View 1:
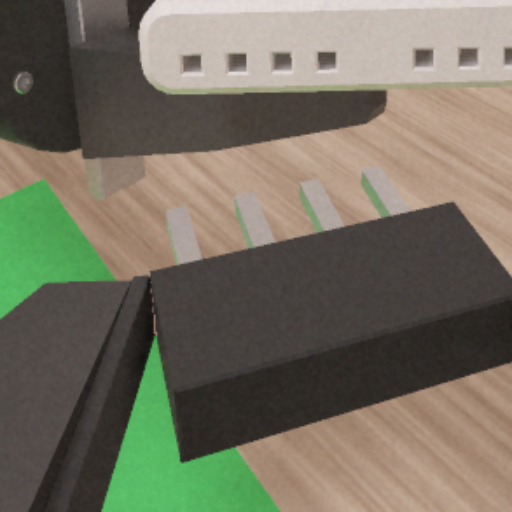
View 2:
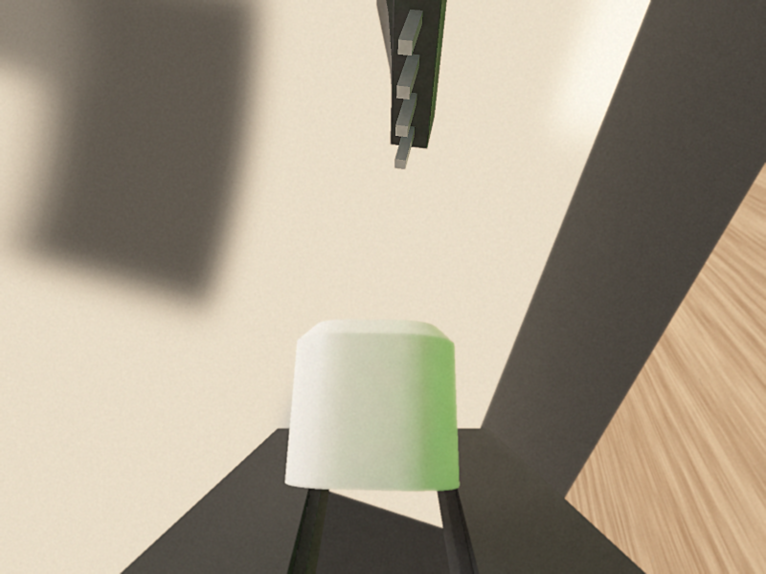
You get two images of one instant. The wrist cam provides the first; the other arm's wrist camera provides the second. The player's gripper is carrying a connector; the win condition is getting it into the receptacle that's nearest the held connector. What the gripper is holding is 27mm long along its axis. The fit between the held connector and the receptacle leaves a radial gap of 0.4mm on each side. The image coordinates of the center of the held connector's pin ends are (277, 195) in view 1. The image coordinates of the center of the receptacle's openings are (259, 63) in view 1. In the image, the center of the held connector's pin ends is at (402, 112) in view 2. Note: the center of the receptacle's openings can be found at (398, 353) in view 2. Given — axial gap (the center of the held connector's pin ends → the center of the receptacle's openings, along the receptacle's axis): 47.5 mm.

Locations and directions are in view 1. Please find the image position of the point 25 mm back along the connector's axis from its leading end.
(351, 356)

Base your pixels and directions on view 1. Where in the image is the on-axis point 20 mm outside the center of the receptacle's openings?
(249, 106)

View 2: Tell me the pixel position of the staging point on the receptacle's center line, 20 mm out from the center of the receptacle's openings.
(399, 229)

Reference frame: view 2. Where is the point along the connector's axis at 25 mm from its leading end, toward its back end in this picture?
(420, 52)

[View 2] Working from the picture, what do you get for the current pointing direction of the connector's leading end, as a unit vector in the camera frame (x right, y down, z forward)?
[-0.19, 0.78, -0.60]

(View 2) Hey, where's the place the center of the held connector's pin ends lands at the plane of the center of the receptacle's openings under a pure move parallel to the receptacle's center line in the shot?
(400, 359)

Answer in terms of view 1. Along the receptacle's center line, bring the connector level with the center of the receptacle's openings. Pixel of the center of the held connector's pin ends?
(291, 64)

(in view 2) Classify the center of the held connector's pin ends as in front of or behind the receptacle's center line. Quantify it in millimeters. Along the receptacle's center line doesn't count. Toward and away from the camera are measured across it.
Behind, 5.6 mm

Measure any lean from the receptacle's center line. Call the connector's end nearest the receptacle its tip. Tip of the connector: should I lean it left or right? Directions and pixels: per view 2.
Right.

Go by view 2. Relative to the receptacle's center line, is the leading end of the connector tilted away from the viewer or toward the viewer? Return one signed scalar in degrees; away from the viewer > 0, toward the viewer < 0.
-19

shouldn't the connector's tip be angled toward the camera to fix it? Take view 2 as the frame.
no

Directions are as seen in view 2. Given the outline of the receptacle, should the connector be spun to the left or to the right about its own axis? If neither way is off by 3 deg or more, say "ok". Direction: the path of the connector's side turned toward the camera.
ok

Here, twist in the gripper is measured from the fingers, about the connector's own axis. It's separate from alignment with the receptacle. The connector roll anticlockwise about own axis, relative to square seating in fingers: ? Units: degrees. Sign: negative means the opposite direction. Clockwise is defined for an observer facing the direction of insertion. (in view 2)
-2

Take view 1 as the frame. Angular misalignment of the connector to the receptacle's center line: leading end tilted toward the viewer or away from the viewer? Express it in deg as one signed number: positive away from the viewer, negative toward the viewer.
-6

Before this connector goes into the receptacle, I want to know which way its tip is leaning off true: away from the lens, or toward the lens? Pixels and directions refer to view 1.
Toward the lens
